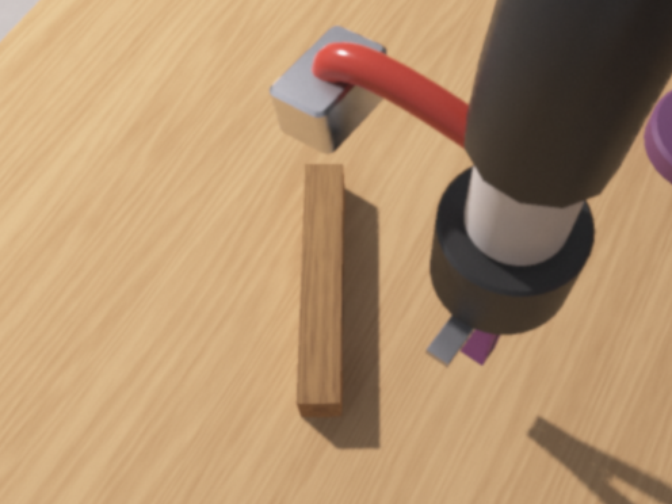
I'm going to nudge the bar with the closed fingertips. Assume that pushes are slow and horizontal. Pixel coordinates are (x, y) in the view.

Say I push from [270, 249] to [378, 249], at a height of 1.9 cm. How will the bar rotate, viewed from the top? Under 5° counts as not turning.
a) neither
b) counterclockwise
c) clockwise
c
